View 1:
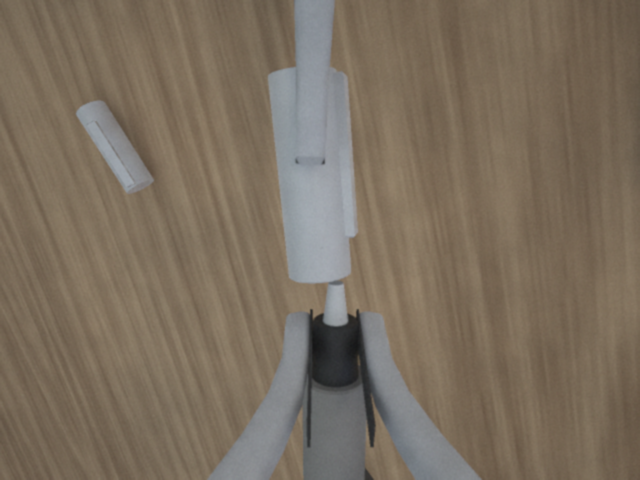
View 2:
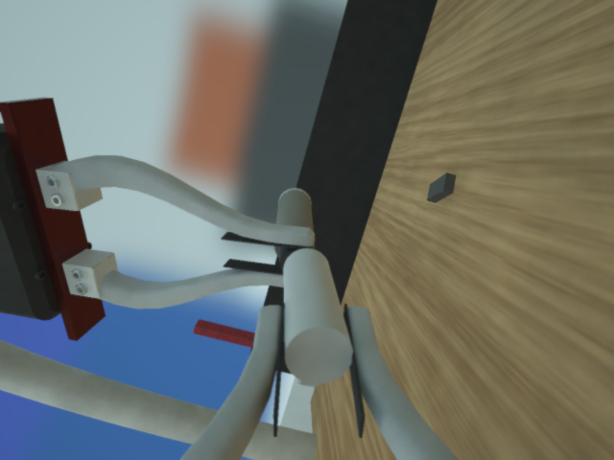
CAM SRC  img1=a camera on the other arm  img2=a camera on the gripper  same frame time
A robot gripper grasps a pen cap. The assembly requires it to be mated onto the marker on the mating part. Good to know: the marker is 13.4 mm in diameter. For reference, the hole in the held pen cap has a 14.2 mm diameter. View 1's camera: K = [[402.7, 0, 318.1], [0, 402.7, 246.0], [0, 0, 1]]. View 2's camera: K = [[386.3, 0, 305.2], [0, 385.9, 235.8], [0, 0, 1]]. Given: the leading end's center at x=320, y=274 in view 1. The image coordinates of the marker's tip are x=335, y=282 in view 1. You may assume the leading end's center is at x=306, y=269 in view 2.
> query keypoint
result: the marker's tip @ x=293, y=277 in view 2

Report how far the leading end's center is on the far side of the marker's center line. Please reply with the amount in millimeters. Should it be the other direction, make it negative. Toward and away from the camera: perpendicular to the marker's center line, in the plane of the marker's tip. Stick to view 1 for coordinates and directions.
4.5
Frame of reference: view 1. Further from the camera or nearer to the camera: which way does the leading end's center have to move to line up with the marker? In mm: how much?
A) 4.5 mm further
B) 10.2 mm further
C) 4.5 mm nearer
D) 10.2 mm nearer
C
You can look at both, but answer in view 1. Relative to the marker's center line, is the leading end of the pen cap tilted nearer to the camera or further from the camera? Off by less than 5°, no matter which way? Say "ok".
ok
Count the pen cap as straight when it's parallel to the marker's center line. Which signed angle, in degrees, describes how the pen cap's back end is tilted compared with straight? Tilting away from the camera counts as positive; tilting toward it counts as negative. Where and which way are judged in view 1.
+2°
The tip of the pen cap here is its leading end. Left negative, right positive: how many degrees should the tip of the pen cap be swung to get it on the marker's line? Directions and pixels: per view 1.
-5°
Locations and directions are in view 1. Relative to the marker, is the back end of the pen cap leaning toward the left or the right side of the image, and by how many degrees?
Toward the left side, 5 degrees
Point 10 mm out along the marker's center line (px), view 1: x=336, y=246
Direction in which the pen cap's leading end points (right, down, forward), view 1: [0.09, 0.98, 0.20]
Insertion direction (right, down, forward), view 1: [0.00, 0.97, 0.24]
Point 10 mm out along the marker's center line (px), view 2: x=293, y=291
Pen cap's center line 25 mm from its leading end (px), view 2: x=311, y=302
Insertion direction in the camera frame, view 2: [-0.02, -0.42, 0.91]
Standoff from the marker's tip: 0.9 mm
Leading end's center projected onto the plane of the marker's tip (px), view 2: x=306, y=268
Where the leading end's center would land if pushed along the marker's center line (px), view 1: x=320, y=277
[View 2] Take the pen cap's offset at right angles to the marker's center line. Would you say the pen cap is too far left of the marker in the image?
No
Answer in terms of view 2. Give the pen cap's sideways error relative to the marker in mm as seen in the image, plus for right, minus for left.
+4.8 mm
